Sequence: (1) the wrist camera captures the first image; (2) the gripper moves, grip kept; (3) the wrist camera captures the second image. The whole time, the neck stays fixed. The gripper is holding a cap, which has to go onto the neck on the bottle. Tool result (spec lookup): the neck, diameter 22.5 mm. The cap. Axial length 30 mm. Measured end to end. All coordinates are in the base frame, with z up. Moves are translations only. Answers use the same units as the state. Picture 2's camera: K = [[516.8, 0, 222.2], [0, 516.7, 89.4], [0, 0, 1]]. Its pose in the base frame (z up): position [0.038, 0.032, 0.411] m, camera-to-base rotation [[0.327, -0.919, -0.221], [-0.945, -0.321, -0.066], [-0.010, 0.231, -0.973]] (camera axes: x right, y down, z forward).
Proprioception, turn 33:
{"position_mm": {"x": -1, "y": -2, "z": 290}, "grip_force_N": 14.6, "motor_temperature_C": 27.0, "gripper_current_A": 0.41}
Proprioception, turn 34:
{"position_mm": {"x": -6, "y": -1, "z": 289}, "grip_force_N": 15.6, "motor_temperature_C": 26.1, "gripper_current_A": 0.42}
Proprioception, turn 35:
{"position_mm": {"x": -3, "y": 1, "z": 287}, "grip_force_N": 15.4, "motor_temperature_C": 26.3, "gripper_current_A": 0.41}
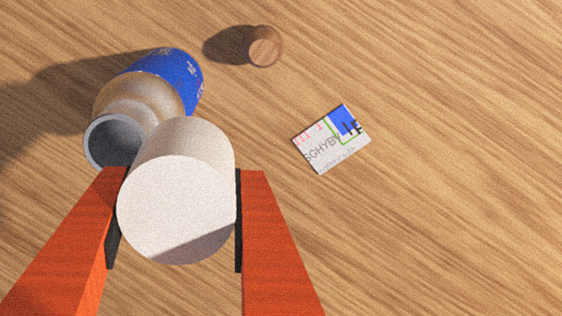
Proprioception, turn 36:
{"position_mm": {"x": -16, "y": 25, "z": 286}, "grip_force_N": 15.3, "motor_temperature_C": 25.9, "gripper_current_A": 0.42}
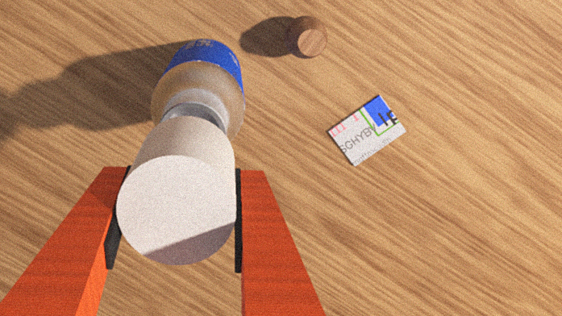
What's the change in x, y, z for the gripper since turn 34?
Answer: {"x": -10, "y": 26, "z": -3}

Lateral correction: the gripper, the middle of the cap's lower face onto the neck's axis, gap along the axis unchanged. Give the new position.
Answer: {"x": -16, "y": 25, "z": 286}

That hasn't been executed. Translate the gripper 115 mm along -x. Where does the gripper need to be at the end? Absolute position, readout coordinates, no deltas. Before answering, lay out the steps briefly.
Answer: Now at {"x": -16, "y": 25, "z": 286}
Move by {"x": -115, "y": 0, "z": 0}
x: -16 - 115 = -131
y: 25 + 0 = 25
z: 286 + 0 = 286
Final answer: {"x": -131, "y": 25, "z": 286}
